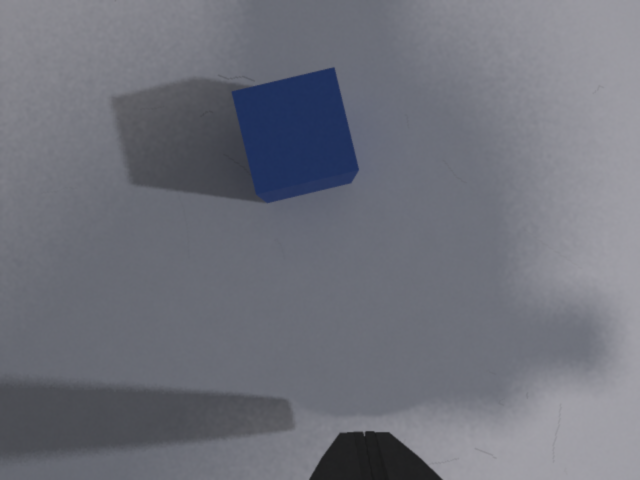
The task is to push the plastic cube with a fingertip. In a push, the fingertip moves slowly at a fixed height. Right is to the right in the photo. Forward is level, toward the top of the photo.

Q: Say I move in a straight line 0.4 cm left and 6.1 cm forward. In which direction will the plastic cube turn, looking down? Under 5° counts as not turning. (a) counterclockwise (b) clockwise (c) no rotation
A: a

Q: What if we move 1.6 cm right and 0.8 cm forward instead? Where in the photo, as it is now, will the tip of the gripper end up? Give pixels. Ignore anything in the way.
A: (437, 406)
